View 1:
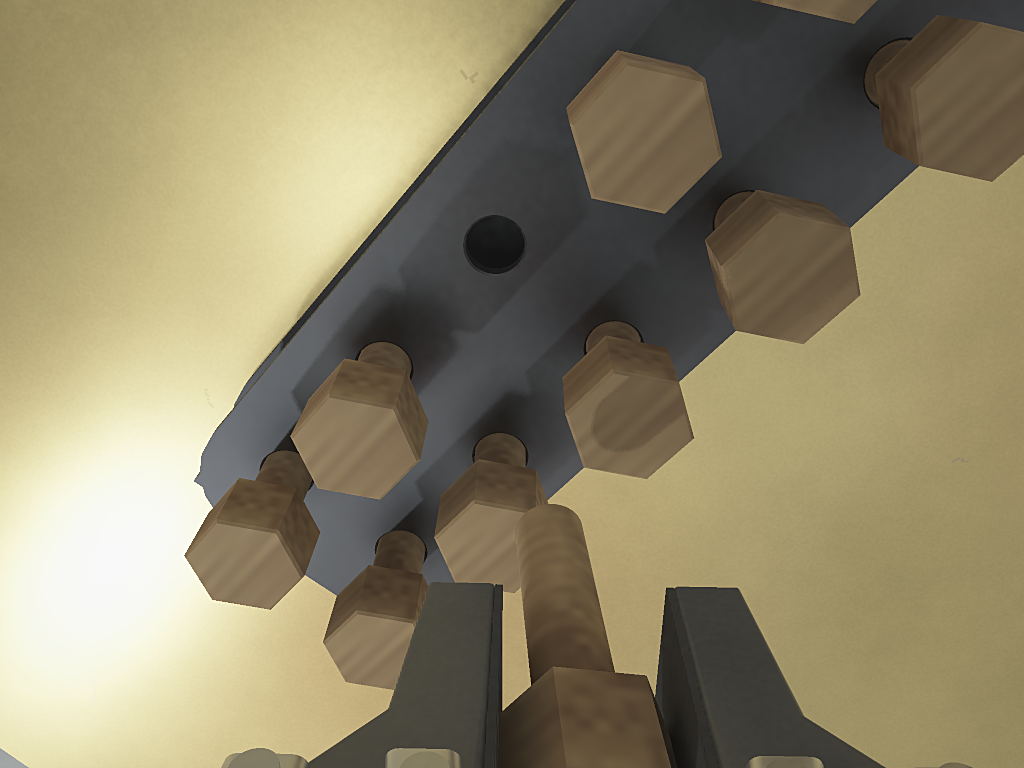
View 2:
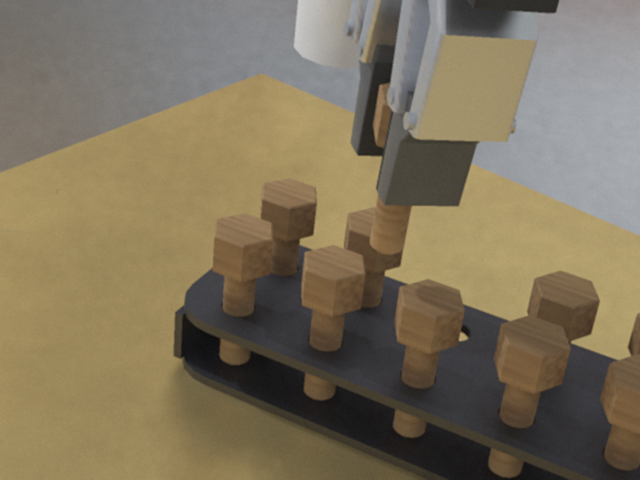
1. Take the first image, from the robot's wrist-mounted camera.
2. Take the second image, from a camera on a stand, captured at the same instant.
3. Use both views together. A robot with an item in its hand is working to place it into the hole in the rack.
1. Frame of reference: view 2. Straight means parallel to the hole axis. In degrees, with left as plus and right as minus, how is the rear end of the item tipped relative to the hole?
-2°

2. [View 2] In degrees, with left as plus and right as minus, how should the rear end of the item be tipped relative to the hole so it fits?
+2°

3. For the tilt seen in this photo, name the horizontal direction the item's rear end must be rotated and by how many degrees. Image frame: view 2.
Left, 2°

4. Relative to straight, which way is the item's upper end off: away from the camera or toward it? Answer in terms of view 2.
Its upper end is off toward the camera.

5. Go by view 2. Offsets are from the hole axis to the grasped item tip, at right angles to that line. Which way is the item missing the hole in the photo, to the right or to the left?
It's missing it to the left.

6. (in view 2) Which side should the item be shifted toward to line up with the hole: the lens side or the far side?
the far side
